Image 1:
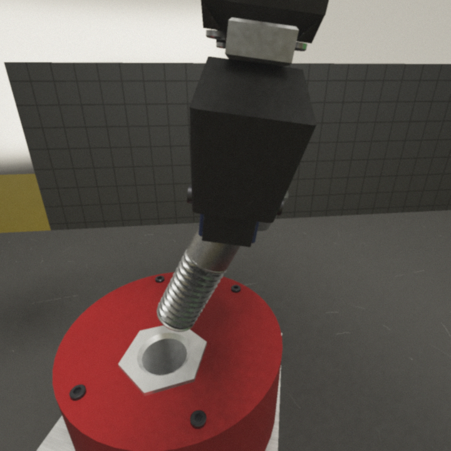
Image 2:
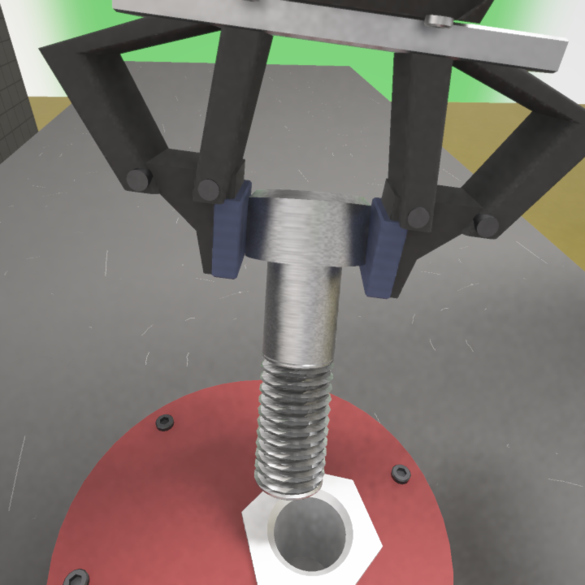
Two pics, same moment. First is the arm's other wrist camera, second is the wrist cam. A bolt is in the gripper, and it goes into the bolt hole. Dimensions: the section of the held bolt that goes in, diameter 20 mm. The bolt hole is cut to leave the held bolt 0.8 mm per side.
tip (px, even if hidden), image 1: x=175, y=316
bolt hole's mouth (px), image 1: x=164, y=352
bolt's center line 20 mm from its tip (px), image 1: x=191, y=286
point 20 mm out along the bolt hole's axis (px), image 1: x=160, y=320
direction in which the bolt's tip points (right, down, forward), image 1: [-0.44, 0.81, 0.40]
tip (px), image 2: x=288, y=480
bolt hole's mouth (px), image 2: x=310, y=528
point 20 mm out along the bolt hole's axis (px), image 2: x=314, y=492
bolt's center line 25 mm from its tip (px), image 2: x=294, y=397
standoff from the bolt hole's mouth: 16.3 mm
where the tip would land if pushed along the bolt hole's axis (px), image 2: x=287, y=509
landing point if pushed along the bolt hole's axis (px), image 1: x=177, y=341
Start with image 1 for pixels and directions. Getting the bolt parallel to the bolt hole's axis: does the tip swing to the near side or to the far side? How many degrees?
9° to the near side
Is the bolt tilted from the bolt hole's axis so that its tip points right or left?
left
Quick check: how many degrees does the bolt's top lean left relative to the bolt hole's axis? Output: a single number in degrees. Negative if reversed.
-25
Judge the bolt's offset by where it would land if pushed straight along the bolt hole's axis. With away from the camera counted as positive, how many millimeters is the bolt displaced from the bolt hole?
5.4 mm
